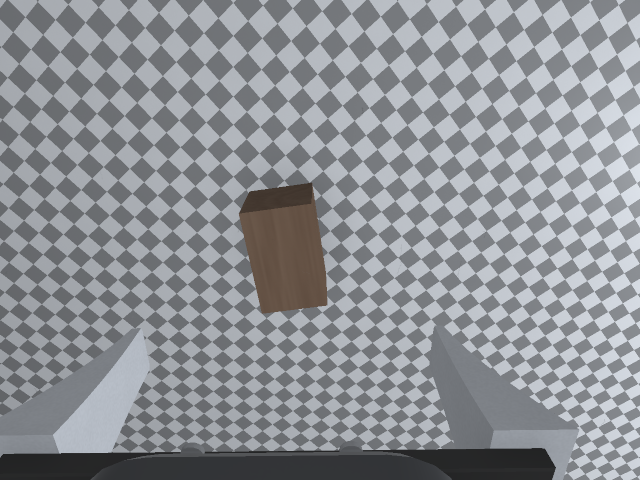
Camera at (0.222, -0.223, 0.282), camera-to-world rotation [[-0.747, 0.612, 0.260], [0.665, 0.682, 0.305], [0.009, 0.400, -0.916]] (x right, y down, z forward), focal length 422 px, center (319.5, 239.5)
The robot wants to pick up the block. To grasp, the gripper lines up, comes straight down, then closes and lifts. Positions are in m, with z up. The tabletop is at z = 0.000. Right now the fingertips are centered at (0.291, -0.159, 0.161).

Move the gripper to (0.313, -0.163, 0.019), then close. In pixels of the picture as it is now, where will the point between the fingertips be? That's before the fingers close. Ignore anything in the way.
(273, 227)

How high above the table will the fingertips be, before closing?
0.019 m

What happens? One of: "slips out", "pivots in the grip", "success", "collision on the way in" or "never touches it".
success

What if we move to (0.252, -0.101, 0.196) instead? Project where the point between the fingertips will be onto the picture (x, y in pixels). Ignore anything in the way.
(515, 465)

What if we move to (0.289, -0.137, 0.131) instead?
(331, 330)

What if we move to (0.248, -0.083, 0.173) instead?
(522, 430)

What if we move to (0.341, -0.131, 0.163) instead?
(246, 460)
